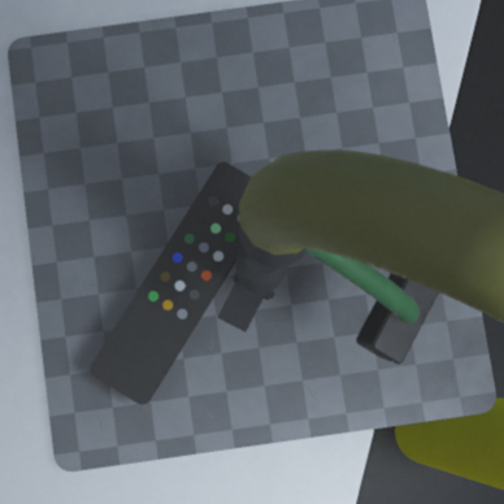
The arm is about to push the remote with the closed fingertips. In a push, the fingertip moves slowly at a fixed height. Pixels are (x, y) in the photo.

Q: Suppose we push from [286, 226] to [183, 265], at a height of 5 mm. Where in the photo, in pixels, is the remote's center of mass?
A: [183, 282]

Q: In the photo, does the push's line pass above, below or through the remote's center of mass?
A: Above it

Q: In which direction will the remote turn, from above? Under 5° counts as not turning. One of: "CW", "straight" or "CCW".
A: CCW
